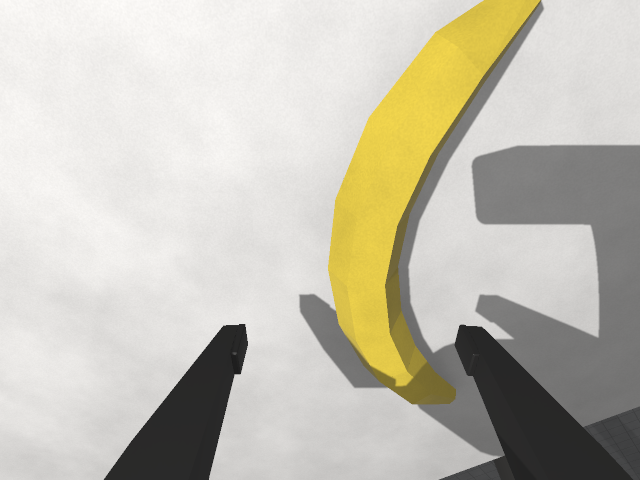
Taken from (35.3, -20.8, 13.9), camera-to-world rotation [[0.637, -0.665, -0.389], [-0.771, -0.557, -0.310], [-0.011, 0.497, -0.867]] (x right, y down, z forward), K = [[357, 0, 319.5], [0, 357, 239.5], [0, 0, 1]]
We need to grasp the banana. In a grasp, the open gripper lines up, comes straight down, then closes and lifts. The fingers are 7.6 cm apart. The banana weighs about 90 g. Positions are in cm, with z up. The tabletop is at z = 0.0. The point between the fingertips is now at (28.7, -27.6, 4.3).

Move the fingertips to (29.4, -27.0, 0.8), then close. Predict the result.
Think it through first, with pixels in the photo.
Open fingertips: (260, 258) and (434, 259)
Their height above the table: 0.8 cm
Way in: clear.
The fingers overlap it by 1.8 cm from their tips.
Width at the pads: 3.0 cm
Once gripped, the pads press on it head-on.
Weight: about 90 g
Center of mass: (392, 265), 1.2 cm horizontally from the middle of where it's gripped
The pads can hold that.
Answer: It's held firmly, and lifts cleanly.

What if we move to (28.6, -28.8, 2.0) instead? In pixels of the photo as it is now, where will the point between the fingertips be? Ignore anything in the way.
(367, 308)

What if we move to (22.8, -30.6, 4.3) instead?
(312, 438)
